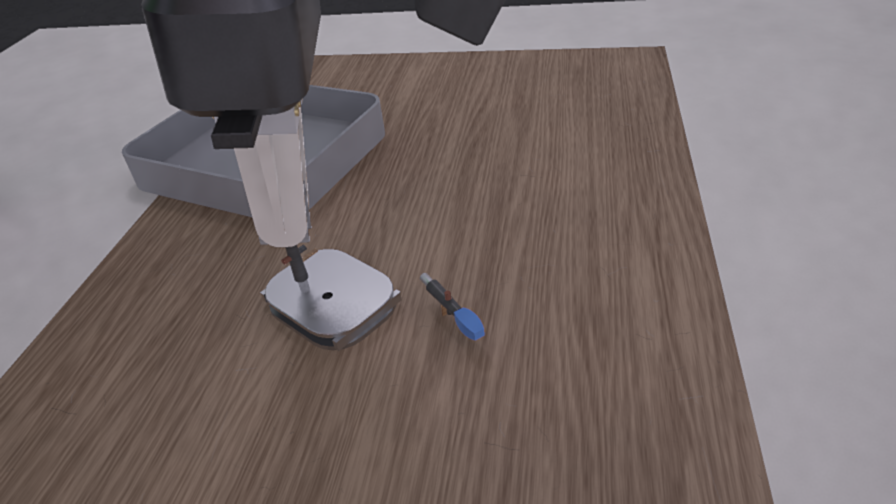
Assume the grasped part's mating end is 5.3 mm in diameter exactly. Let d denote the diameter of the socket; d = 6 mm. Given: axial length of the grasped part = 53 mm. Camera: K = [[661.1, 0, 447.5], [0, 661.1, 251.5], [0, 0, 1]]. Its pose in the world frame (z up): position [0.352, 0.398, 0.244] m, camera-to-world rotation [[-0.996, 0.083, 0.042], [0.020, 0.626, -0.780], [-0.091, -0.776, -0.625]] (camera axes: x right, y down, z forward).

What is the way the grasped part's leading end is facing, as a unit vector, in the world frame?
[0.00, -0.05, -1.00]
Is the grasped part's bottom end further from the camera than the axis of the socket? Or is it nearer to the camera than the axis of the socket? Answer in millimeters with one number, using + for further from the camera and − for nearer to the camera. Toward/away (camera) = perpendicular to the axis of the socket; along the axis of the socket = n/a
9
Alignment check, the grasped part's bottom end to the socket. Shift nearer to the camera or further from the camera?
nearer
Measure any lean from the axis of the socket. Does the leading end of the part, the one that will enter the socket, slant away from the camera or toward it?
away
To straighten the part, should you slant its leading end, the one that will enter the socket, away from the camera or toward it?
toward
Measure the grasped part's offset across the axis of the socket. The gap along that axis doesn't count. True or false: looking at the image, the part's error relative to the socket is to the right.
False
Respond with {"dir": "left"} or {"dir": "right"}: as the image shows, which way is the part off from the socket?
{"dir": "left"}
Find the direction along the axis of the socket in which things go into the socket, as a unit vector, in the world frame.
[0.00, 0.00, -1.00]
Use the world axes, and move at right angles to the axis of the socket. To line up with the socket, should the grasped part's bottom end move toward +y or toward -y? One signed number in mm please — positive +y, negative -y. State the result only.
6
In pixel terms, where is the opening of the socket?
[327, 295]
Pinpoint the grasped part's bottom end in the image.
[305, 289]
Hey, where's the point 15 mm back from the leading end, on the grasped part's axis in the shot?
[298, 269]
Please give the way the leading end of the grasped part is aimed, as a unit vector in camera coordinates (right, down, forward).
[0.09, 0.74, 0.66]
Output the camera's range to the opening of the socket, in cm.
35.9 cm
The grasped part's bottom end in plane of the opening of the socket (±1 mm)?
yes
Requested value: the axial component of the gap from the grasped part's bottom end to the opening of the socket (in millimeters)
1
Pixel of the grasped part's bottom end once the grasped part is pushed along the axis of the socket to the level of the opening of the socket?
[305, 290]
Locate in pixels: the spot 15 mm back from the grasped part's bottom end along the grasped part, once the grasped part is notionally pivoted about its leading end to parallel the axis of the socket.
[298, 268]
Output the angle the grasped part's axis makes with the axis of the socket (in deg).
2.9
